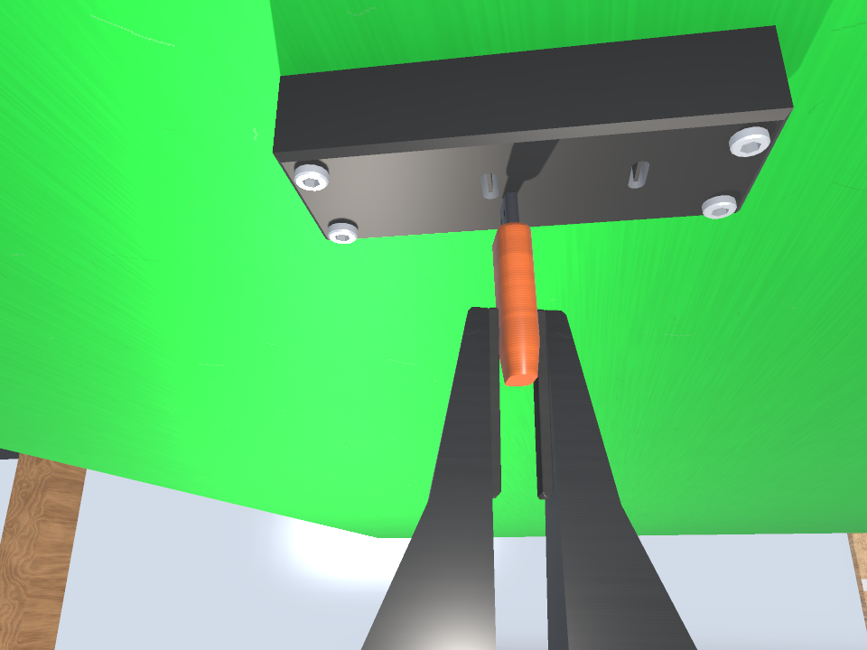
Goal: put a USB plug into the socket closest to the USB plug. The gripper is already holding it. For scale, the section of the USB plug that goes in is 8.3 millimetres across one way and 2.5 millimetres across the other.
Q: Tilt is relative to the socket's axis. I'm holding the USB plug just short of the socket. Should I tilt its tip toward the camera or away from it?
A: Away from the camera.
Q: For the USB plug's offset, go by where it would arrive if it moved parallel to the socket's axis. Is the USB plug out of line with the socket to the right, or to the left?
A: right
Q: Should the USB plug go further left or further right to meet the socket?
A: left
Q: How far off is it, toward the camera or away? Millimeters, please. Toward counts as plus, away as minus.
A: -3.2 mm
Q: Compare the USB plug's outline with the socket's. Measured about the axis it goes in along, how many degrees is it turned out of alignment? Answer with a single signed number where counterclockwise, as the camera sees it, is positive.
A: -11 degrees
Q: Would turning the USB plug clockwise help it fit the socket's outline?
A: No.
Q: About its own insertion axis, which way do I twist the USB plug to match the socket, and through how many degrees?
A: Counterclockwise, through 11 degrees.
